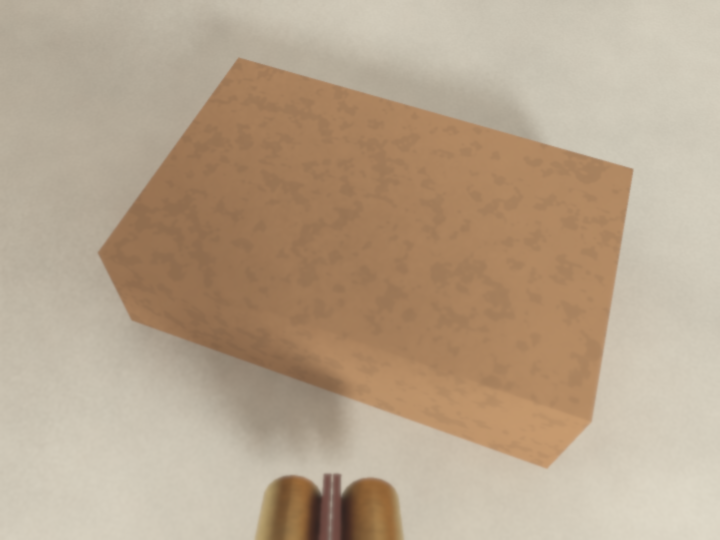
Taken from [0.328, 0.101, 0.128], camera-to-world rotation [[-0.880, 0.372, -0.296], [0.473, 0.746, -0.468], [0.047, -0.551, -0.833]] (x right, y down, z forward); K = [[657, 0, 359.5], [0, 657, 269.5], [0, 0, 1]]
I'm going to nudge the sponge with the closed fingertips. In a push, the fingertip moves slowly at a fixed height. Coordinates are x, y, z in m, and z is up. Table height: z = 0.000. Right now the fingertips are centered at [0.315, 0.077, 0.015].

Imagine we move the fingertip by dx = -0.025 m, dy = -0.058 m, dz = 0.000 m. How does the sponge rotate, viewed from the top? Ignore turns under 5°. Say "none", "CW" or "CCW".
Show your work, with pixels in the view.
The push goes from [331, 509] to [311, 208].
In the view, it goes mostly up.
The center of mass is at [379, 245]. Projected to the push's height, it's at [380, 239].
The push's line passes left of the center of mass.
Pushing up, left of the center of mass, turns it clockwise.
Answer: CW
